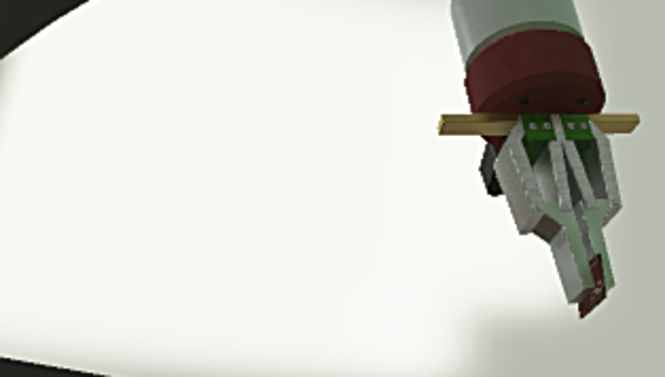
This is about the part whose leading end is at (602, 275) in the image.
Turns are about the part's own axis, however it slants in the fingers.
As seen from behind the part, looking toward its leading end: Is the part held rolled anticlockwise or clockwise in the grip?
Anticlockwise
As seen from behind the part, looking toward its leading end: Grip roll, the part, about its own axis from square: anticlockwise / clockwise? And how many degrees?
9° anticlockwise
